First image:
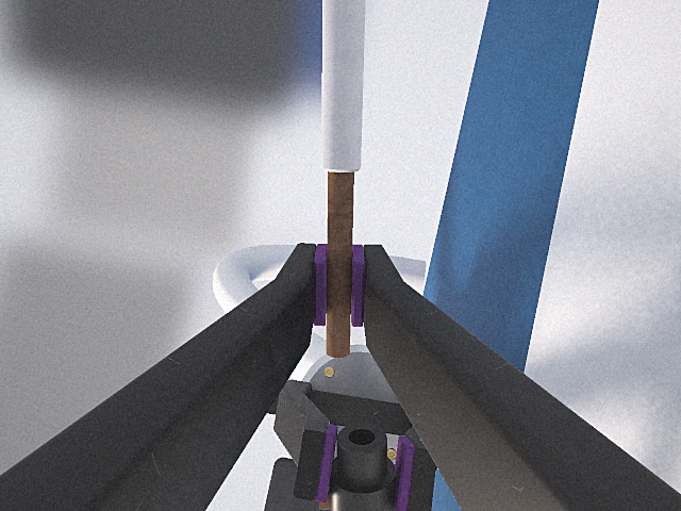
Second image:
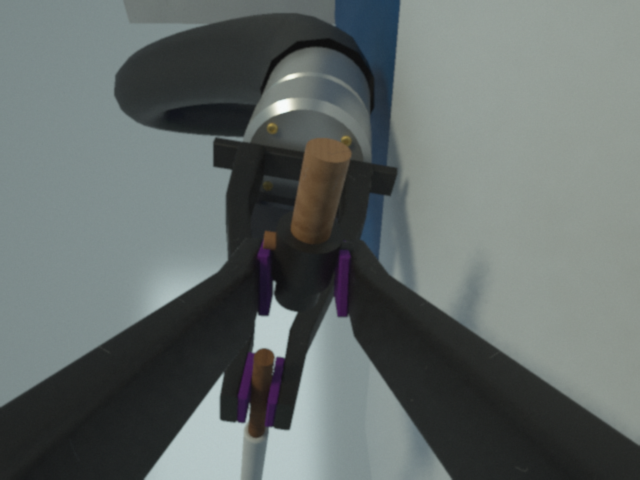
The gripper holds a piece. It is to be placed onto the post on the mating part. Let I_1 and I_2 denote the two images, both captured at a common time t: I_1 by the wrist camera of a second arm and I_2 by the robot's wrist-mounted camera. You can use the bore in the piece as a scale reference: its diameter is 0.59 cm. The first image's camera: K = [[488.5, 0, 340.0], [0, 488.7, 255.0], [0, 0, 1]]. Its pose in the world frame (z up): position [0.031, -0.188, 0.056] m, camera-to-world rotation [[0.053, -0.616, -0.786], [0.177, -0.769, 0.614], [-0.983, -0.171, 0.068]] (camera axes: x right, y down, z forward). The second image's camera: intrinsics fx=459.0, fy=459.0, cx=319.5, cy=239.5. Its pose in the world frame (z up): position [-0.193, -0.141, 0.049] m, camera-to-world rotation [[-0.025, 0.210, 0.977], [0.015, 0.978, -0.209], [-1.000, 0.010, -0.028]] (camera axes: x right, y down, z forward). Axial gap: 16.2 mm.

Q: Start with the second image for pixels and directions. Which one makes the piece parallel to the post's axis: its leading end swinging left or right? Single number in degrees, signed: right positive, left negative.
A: +2.4

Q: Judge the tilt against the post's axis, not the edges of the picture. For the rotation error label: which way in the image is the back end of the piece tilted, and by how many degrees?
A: Right, 2.4°

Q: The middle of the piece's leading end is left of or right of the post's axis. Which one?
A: right

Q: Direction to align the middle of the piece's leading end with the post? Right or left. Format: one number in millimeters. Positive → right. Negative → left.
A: -5.9

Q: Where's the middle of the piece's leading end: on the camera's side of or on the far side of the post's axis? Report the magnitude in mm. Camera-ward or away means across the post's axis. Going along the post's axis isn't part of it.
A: 8.1 mm to the far side
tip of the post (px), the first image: (338, 352)
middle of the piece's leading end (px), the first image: (361, 436)
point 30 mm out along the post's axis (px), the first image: (336, 463)
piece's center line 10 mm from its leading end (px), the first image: (362, 475)
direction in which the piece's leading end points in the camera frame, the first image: [-0.02, -0.97, -0.25]
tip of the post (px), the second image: (264, 356)
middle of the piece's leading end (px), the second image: (296, 295)
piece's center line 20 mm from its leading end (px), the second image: (309, 235)
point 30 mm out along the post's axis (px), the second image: (272, 278)
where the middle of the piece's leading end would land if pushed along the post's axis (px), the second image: (289, 334)
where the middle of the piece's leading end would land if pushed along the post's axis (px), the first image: (363, 370)
